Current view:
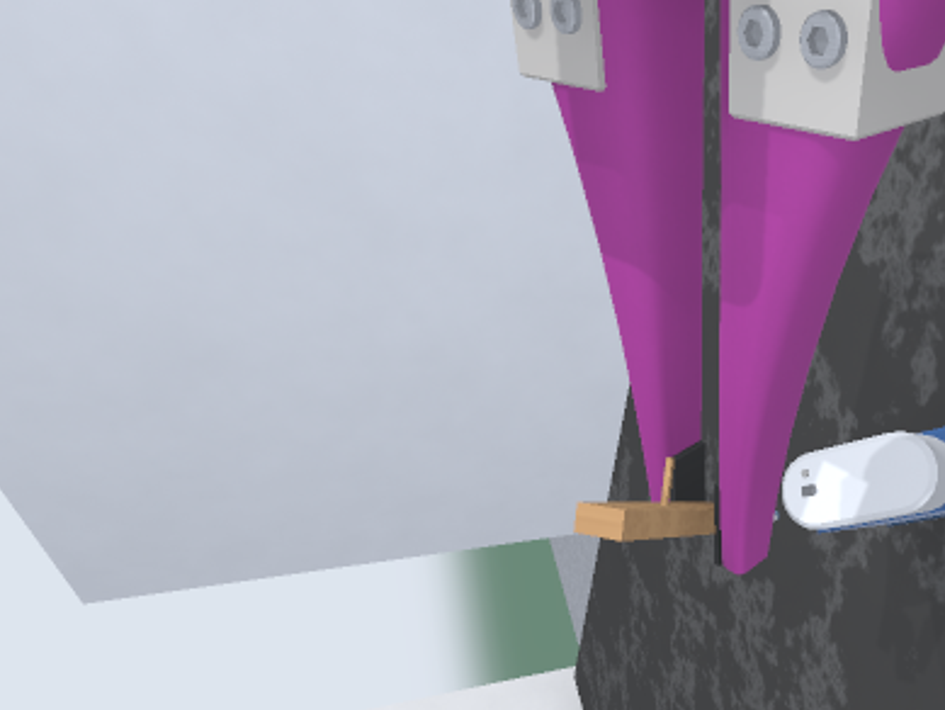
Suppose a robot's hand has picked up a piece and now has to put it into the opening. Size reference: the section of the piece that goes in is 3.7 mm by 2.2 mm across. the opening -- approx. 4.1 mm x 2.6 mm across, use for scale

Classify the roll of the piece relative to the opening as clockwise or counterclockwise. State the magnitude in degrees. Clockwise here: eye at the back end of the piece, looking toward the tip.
Unclear from this view: probably between 51° clockwise and 9° clockwise. A closer look or another angle would help.

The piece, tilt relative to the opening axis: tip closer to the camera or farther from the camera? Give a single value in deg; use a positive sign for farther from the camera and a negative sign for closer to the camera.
8

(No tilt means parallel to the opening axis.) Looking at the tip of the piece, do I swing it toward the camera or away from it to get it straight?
Toward

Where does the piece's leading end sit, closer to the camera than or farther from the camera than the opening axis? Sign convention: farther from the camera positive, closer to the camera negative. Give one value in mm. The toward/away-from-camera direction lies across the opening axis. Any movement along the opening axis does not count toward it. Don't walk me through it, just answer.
-0.6

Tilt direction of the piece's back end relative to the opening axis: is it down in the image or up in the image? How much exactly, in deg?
Up, 1°

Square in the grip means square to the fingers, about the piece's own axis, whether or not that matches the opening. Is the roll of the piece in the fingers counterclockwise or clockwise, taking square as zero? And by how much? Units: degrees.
Unclear from this view: somewhere between 11° clockwise and 30° counterclockwise. I'd look again from closer, or from another side.
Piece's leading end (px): (770, 515)
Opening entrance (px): (808, 490)
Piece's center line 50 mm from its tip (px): (654, 519)
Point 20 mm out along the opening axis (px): (767, 492)
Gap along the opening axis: 20.1 mm
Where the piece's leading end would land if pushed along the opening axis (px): (812, 511)
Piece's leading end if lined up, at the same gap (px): (766, 492)
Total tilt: 8°
